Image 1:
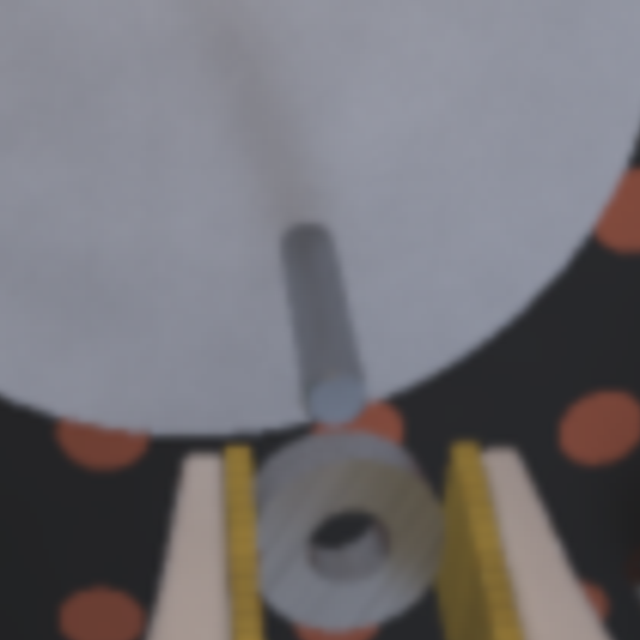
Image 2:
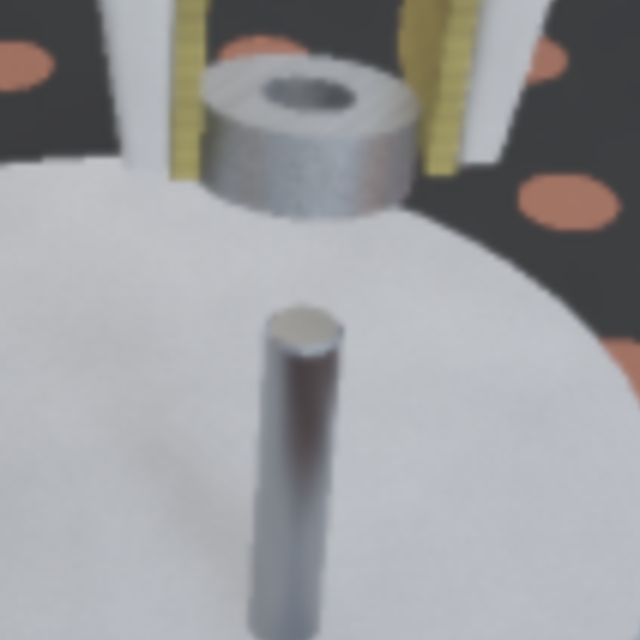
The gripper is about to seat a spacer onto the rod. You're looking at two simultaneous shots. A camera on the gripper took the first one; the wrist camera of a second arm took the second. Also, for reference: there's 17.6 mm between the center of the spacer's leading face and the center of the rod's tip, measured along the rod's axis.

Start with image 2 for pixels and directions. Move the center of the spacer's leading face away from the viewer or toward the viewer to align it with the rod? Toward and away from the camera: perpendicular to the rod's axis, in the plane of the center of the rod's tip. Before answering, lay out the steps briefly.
Image 2: leading end at (299, 176), rod at (303, 325)
Image 1: leading end at (335, 513), rod at (335, 401)
Let g be the gap along the axis, d the offset away from image 2's camera, and s the offset to the right in image 2
s ≈ -1.2 mm
In image 2 it looks 12.6 mm out along the axis: 0.8 g + 0.6 d = 12.6
In image 1 it looks 11.3 mm out along the axis: 0.55 g - 0.78 d + 0.29 s = 11.3
Solving: g = 17.6 mm, d = -2.5 mm
Answer: away
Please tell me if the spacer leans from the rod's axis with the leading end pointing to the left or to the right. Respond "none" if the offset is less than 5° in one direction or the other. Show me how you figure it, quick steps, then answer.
Leading end at (299, 176)
10 mm back along its center line: (312, 65)
If it were straight, that would be at (305, 75)
The difference has a component of 5.4 px to the right
At about 12.11 px/mm, that's 5.4 / 12.11 = 0.4 mm
Its back end leans asin(0.4 / 10) = 2° that way, so its leading end points to the left
Answer: none
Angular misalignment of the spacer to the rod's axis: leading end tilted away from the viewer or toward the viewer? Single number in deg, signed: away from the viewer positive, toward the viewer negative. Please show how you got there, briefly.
If it were straight, the spacer would be seen about 56° from end-on
It's seen about 68° from end-on
Its back end leans 68 - 56 = 12° away from the viewer, so its leading end points toward the viewer
Answer: -12
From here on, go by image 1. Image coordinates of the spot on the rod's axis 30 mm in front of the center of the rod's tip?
(366, 572)
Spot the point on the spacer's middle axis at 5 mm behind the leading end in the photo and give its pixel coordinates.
(344, 536)
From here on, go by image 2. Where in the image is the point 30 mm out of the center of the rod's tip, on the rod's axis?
(323, 35)
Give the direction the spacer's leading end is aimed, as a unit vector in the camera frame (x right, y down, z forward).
[-0.08, 0.88, 0.46]
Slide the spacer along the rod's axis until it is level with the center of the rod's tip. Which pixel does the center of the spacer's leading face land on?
(289, 341)
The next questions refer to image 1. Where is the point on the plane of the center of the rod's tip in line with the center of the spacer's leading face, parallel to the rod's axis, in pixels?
(319, 418)
